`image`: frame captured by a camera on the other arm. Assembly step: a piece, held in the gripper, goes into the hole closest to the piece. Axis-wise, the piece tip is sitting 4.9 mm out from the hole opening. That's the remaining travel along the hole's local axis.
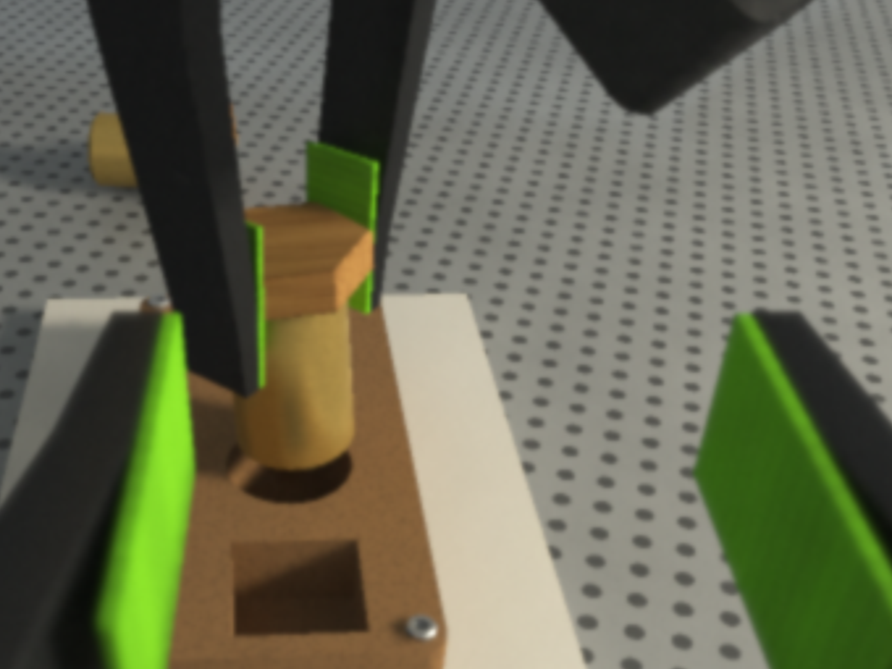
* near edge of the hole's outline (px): [289, 504]
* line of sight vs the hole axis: 51°
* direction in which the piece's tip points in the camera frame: [0.06, 0.79, 0.61]

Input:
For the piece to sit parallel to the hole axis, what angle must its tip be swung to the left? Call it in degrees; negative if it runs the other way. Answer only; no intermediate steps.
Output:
5

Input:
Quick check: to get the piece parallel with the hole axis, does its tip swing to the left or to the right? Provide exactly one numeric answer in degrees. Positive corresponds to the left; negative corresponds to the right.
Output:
5

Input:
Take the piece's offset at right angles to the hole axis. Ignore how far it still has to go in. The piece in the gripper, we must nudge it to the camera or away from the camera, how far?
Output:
To the camera, 3.1 mm.

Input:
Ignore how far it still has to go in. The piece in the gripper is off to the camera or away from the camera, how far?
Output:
Away from the camera, 3.1 mm.
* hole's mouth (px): [289, 463]
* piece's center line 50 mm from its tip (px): [279, 252]
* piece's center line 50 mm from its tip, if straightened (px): [298, 253]
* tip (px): [296, 439]
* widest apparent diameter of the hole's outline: 126 px
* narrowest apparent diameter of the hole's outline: 78 px
